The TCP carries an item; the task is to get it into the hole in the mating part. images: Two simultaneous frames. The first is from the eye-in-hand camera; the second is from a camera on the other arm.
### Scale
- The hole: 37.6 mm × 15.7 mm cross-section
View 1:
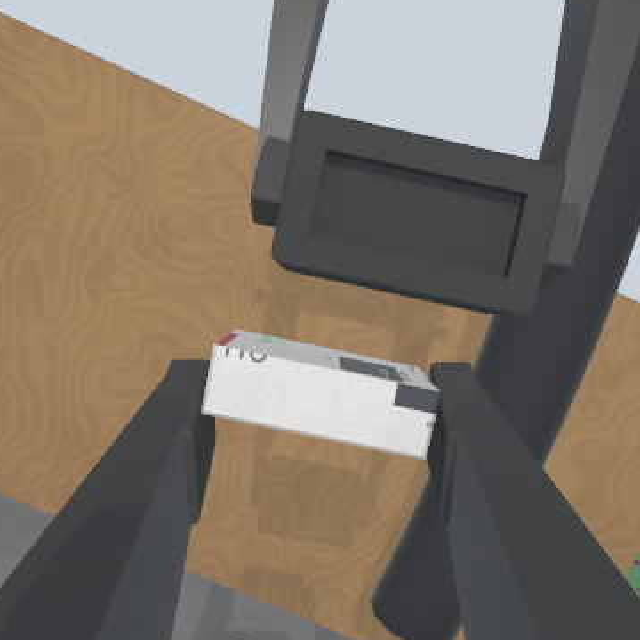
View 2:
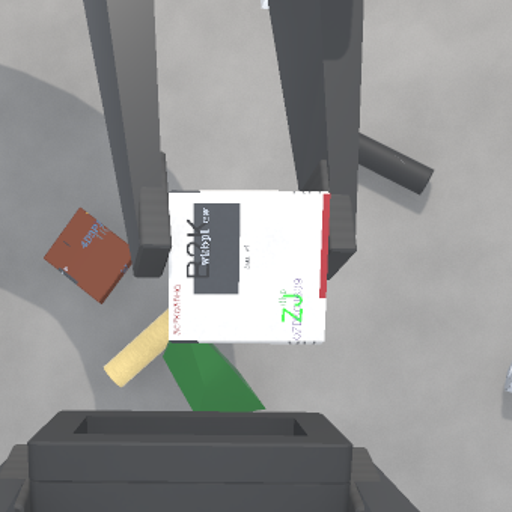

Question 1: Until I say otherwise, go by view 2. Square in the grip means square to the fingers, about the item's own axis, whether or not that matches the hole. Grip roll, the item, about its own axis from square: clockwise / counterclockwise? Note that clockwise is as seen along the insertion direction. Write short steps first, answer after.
Across its leading end, its midline runs from [172, 342] to [317, 343]
Square in the fingers, that would run from [173, 342] to [313, 342]
So it's rolled about 11° clockwise
Final answer: Clockwise
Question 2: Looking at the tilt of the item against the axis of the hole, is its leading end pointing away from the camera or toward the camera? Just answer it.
Toward
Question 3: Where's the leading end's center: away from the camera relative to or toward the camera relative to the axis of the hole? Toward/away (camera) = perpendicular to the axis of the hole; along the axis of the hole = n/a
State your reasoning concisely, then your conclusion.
Leading end at [244, 342], hole at [190, 425]
Gap along the axis ≈ 11.5 mm
Pushed straight in, it lands at [243, 397]
Its miss has a component of 28.6 px away from the camera
Scale that way ≈ 0.9 px/mm
Offset = 28.6 / 0.9 = 31.8 mm
Final answer: Away
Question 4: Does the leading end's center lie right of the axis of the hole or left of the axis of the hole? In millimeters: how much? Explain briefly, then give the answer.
Leading end at [244, 342], hole at [190, 425]
Gap along the axis ≈ 11.5 mm
Pushed straight in, it lands at [243, 397]
Its miss has a component of 51.7 px right
Scale that way ≈ 5.2 px/mm
Offset = 51.7 / 5.2 = 9.9 mm
Final answer: Right, 9.9 mm
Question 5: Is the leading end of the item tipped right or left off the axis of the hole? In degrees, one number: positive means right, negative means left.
0
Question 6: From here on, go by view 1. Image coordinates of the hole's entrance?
[418, 214]
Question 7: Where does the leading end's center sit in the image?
[321, 375]
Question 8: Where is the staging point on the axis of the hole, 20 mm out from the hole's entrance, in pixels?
[432, 200]
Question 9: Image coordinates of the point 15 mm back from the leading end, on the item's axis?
[321, 387]
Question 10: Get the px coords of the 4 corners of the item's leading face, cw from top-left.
[239, 332], [413, 369], [402, 417], [229, 381]
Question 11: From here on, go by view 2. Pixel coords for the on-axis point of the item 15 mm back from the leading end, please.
[246, 269]
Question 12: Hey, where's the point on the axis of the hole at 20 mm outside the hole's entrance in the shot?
[191, 305]
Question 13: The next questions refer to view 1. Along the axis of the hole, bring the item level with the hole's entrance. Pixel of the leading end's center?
[321, 369]
